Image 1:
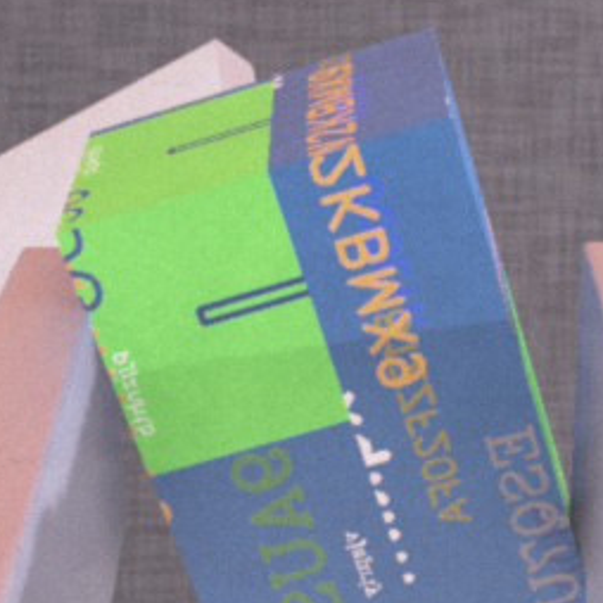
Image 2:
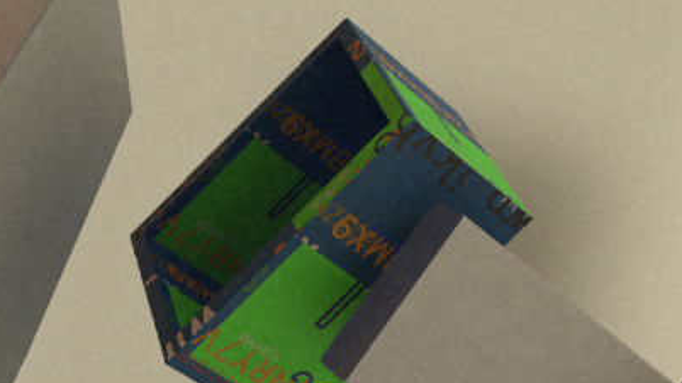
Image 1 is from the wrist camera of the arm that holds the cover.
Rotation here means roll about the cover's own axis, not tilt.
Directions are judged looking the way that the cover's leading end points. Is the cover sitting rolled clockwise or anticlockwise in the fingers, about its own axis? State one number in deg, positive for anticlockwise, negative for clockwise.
+17
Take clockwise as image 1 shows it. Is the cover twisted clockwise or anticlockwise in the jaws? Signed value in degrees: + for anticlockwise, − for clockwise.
+17
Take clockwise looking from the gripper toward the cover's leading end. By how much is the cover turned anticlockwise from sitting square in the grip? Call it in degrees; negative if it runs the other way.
+17
